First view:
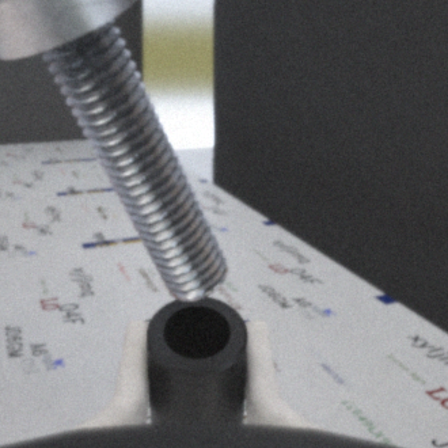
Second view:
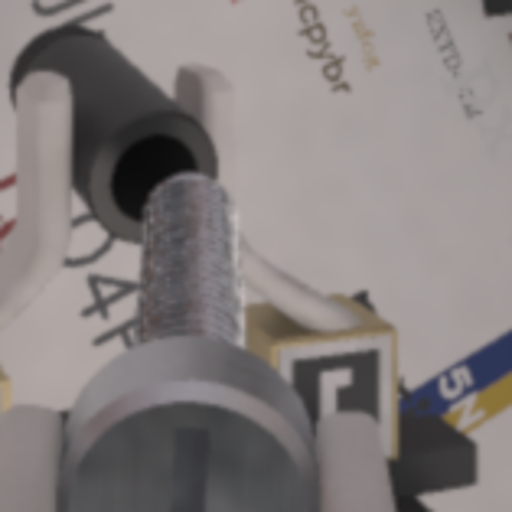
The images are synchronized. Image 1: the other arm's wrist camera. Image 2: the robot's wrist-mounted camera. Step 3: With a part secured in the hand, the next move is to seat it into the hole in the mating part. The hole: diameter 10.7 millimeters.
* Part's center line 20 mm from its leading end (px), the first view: (146, 172)
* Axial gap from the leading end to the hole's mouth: 10.9 mm
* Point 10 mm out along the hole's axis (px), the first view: (197, 282)
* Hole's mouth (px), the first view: (197, 331)
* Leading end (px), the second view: (190, 215)
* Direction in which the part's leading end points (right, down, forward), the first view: [0.36, 0.84, 0.40]
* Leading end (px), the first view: (198, 277)
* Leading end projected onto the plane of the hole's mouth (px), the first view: (198, 330)
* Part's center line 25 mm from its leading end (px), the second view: (189, 332)
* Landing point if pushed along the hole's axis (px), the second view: (156, 178)
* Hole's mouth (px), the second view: (154, 178)
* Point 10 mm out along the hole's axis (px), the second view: (185, 213)

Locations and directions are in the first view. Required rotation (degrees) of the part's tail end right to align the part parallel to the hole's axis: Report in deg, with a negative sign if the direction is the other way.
21

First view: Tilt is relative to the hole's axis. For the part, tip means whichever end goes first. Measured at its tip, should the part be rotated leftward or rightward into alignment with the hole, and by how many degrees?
Leftward, 21°
